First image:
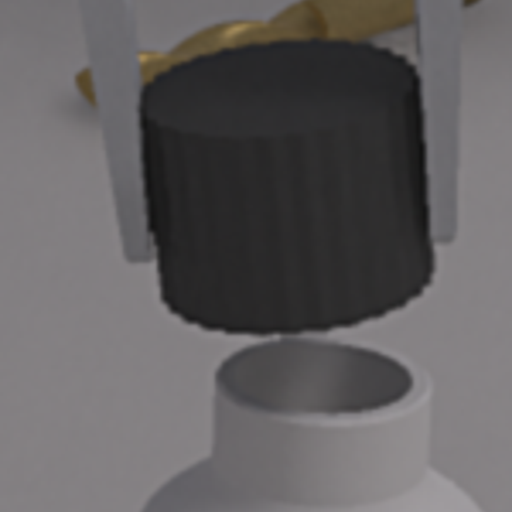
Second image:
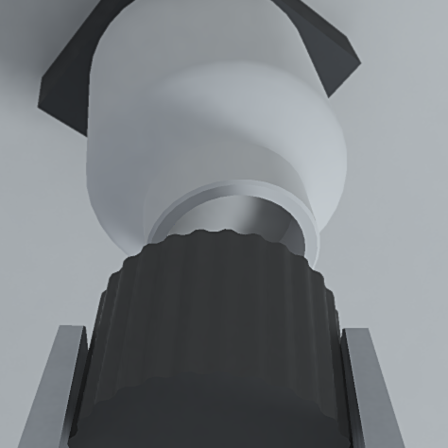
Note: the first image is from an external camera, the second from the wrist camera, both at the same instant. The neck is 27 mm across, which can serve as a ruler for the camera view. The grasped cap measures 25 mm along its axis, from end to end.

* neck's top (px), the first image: (324, 377)
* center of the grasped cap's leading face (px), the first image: (298, 280)
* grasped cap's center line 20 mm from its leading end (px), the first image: (281, 125)
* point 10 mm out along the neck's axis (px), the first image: (327, 302)
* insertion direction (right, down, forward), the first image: [-0.06, 0.88, 0.46]
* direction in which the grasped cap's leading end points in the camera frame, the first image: [0.08, 0.87, 0.48]
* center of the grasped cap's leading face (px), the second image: (218, 324)
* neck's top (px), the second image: (234, 255)
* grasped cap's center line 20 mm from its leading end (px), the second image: (212, 438)
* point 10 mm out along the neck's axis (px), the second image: (242, 298)
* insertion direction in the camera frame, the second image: [-0.13, -0.56, 0.82]
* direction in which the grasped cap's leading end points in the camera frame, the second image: [0.01, -0.57, 0.82]
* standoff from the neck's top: 13.4 mm
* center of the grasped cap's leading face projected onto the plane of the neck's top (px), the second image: (209, 264)
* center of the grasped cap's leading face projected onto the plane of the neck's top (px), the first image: (293, 381)
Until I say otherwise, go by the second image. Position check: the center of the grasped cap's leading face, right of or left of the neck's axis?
left
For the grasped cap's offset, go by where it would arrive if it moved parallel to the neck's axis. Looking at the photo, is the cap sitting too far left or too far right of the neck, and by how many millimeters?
Too far left, 4.0 mm
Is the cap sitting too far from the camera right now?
Yes
